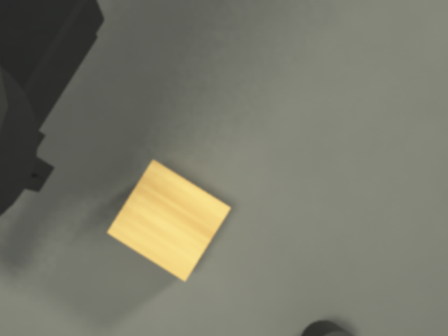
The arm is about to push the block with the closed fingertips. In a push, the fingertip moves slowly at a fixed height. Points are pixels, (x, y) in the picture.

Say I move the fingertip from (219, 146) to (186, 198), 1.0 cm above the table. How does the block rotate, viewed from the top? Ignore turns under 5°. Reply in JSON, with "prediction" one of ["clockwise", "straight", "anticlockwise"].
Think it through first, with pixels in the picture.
In the picture, it goes mostly down.
The center of mass is at (170, 220).
The push's line passes through the center of mass.
Pushing down, through the center of mass, slides it with almost no turn.
Answer: {"prediction": "straight"}
